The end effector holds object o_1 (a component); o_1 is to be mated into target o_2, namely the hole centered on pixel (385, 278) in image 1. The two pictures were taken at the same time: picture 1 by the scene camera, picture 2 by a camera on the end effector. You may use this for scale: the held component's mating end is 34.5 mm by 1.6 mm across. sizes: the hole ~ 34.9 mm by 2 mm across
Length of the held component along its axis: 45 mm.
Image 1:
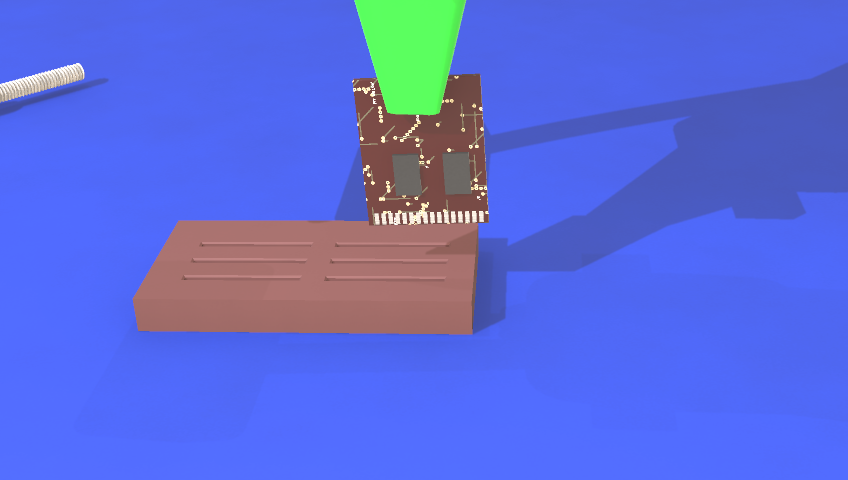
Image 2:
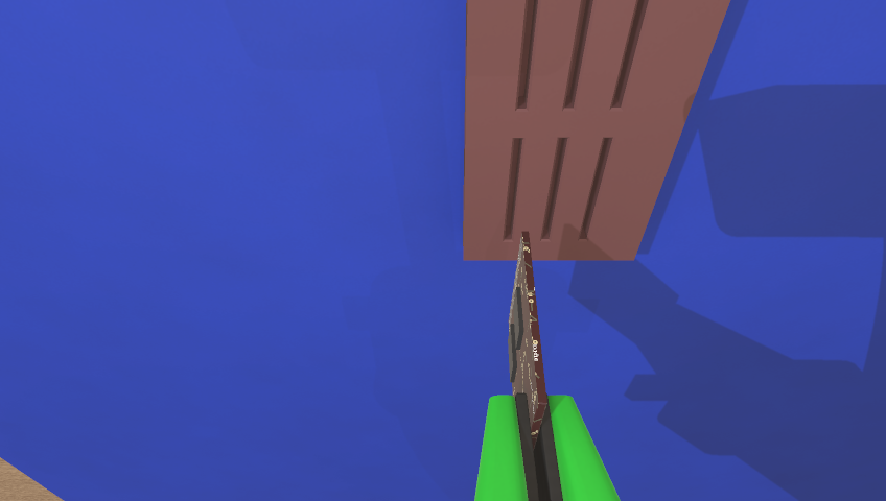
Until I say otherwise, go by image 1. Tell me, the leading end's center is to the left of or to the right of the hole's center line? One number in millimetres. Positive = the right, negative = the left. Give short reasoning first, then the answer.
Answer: Leading end at [428, 223], hole at [385, 278]
Gap along the axis ≈ 17.9 mm
Pushed straight in, it lands at [431, 277]
Its miss has a component of 45.8 px to the right
Scale that way ≈ 3.4 px/mm
Offset = 45.8 / 3.4 = 13.5 mm
Final answer: +13.5
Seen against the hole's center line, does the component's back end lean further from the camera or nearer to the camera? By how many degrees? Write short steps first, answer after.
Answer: Leading end at [428, 223]
30 mm back along its center line: [420, 127]
If it were straight, that would be at [425, 125]
The difference has a component of 1.0 px nearer to the camera
At about 1.37 px/mm, that's 1.0 / 1.37 = 0.7 mm
Its back end leans asin(0.7 / 30) = 1° that way, so its leading end points further from the camera
Final answer: 1° nearer
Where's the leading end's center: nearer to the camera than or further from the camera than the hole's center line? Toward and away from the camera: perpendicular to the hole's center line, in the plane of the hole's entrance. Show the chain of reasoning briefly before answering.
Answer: Image 1: leading end at [428, 223], hole at [385, 278]
Image 2: leading end at [517, 279], hole at [513, 194]
Let g be the gap along the axis, d the offset away from image 1's camera, and s the offset to the right in image 1
s ≈ 13.5 mm
In image 1 it looks 15.1 mm out along the axis: 0.87 g + 0.49 d - 0.01 s = 15.1
In image 2 it looks -1.3 mm across the axis (right is positive): 1.0 d - 0.05 s = -1.3
Solving: g = 17.9 mm, d = -0.6 mm
Final answer: nearer
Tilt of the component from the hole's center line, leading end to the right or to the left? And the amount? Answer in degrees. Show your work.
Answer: Leading end at [428, 223]
30 mm back along its center line: [420, 127]
If it were straight, that would be at [425, 125]
The difference has a component of 4.7 px to the left
At about 3.64 px/mm, that's 4.7 / 3.64 = 1.3 mm
Its back end leans asin(1.3 / 30) = 2° that way, so its leading end points to the right
Final answer: 2° right
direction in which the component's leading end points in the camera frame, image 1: [0.08, 0.87, 0.48]
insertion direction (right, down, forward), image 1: [0.04, 0.89, 0.46]
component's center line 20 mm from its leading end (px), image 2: [522, 343]
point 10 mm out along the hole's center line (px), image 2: [516, 221]
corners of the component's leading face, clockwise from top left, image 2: [521, 230], [528, 230], [514, 320], [508, 320]
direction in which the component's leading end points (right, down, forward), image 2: [0.05, -0.70, 0.71]
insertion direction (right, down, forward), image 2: [0.02, -0.73, 0.69]
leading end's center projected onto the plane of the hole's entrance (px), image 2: [512, 230]
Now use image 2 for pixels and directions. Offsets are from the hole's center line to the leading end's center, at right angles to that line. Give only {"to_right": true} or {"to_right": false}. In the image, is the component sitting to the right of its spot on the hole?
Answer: {"to_right": false}
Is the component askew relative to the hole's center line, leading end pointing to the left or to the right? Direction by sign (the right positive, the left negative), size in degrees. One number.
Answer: +1
